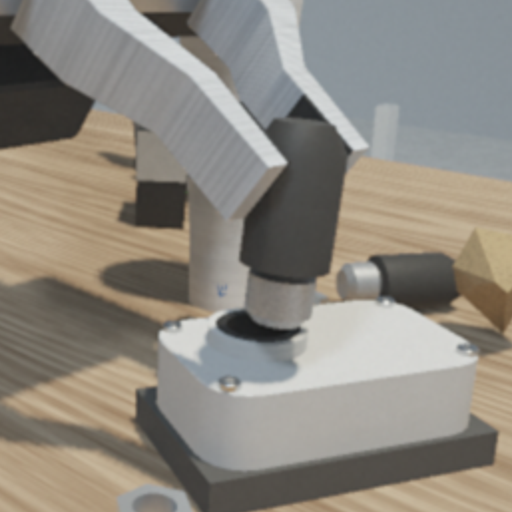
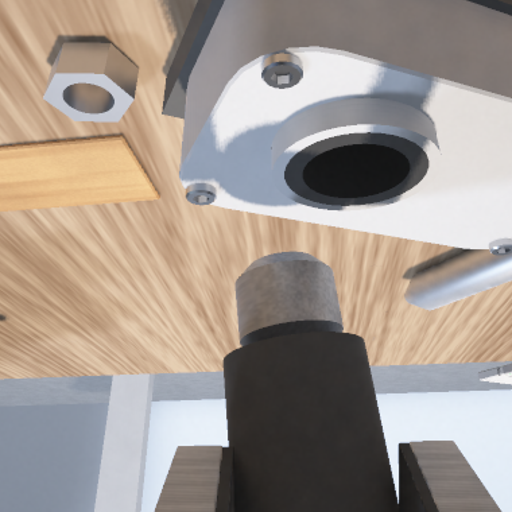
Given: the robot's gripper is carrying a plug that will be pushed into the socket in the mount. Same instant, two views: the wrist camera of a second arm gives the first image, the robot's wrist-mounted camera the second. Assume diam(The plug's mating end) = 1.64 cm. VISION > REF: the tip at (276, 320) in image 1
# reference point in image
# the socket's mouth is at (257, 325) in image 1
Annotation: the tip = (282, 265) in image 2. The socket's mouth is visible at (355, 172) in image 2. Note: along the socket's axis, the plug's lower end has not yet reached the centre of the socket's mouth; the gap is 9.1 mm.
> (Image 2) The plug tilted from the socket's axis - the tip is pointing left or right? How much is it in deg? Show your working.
Tip at (282, 265)
30 mm back along its center line: (311, 476)
If it were straight, that would be at (289, 478)
The difference has a component of 21.9 px right
At about 7.31 px/mm, that's 21.9 / 7.31 = 3.0 mm
Its rear end leans asin(3.0 / 30) = 6° that way, so its tip points left
So: Left, 6°

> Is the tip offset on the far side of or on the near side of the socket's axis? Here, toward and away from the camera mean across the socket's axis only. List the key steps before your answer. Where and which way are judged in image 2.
Image 2: tip at (282, 265), socket at (355, 172)
Image 1: tip at (276, 320), socket at (257, 325)
Let g be the gap along the axis, d the offset away from image 2's camera, and s the offset to the right in image 2
s ≈ -13.0 mm
In image 2 it looks 14.0 mm out along the axis: 0.87 g + 0.49 d + 0.04 s = 14.0
In image 1 it looks 4.3 mm across the axis (right is positive): 0.84 d + 0.54 s = 4.3
Solving: g = 9.1 mm, d = 13.5 mm
So: Far side
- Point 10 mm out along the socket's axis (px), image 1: (260, 290)
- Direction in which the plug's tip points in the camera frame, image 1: [-0.10, 0.97, 0.22]
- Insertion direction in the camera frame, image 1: [-0.02, 0.96, 0.28]
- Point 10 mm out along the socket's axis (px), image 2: (363, 232)
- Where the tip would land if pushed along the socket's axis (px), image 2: (280, 215)
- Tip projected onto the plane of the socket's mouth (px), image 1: (273, 355)

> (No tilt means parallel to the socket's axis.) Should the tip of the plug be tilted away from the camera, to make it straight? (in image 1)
Yes

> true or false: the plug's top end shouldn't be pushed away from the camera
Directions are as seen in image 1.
true
